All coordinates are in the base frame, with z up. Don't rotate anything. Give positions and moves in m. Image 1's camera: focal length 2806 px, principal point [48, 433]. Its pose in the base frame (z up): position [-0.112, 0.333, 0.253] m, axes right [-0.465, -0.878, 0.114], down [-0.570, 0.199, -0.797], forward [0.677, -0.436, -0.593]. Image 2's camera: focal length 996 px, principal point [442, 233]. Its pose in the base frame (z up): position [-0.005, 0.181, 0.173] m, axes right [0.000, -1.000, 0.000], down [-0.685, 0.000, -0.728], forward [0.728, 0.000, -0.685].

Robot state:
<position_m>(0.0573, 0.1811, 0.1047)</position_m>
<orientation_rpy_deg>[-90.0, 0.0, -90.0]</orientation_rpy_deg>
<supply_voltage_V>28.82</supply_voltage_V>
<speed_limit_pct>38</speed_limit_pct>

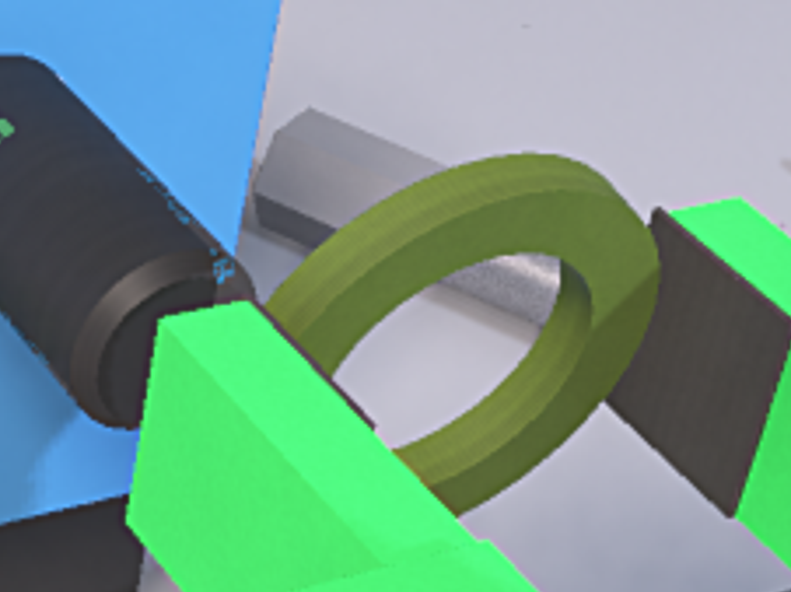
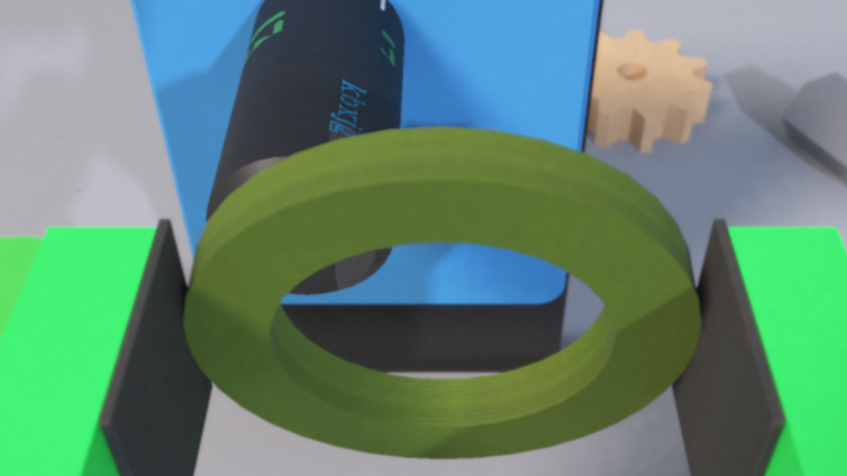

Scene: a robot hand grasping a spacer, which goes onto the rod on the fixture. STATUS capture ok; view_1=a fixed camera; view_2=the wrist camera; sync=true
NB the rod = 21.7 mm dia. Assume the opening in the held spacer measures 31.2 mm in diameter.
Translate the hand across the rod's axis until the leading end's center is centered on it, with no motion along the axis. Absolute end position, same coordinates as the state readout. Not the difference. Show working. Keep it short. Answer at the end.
Now at (0.0573, 0.1811, 0.1047)
Move by (0.0000, 0.0163, -0.0095)
x: 0.0573 + 0.0000 = 0.0573
y: 0.1811 + 0.0163 = 0.1974
z: 0.1047 - 0.0095 = 0.0952
=> (0.0573, 0.1974, 0.0952)

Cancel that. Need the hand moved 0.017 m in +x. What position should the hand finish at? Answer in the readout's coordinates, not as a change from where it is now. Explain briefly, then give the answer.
Now at (0.0573, 0.1811, 0.1047)
Move by (0.0170, 0.0000, 0.0000)
x: 0.0573 + 0.0170 = 0.0743
y: 0.1811 + 0.0000 = 0.1811
z: 0.1047 + 0.0000 = 0.1047
=> (0.0743, 0.1811, 0.1047)
